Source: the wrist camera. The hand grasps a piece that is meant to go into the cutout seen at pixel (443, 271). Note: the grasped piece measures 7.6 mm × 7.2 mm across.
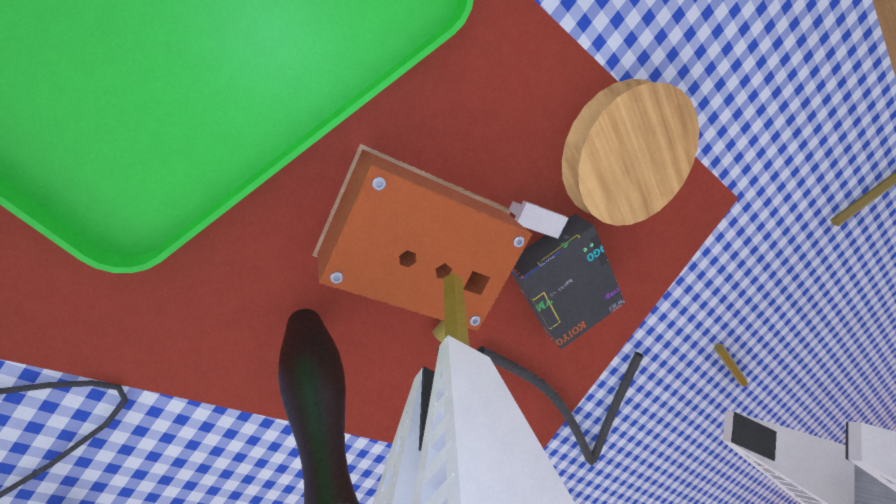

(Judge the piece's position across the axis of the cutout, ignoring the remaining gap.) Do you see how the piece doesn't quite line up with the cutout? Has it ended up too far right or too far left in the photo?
It's ended up too far left.

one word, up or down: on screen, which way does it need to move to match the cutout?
down

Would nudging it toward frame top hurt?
Yes

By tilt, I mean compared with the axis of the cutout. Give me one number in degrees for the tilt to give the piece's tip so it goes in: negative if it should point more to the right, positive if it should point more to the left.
+14.7°
